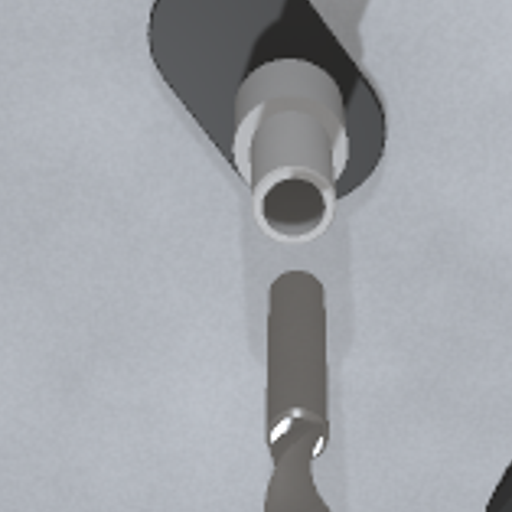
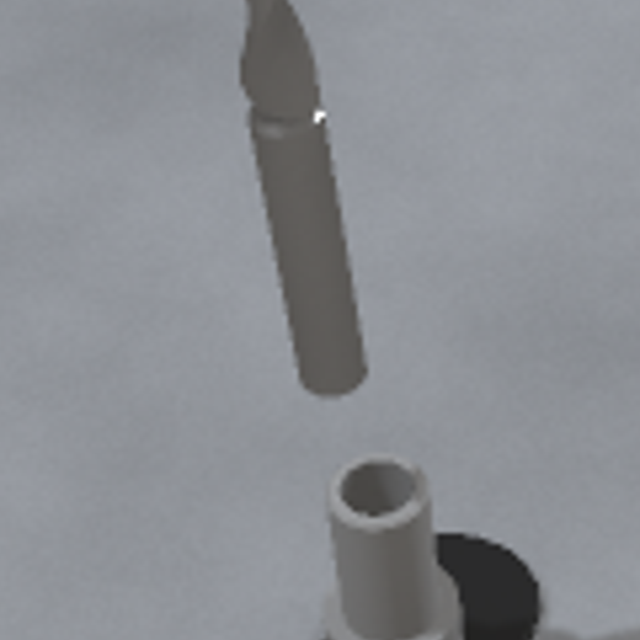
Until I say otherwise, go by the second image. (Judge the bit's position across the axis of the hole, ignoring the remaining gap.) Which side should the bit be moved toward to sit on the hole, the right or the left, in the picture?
right
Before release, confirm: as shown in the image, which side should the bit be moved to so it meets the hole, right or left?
Right
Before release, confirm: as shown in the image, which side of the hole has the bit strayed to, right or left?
Left
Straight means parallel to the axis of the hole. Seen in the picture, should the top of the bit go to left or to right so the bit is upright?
right
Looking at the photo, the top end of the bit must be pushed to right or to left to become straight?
right
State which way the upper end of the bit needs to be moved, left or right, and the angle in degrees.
Right, 2 degrees
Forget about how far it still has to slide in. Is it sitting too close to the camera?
Yes
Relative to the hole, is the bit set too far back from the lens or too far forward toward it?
Too far forward toward the lens, 1.2 mm.
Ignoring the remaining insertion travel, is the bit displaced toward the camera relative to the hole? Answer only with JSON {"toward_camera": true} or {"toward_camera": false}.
{"toward_camera": true}
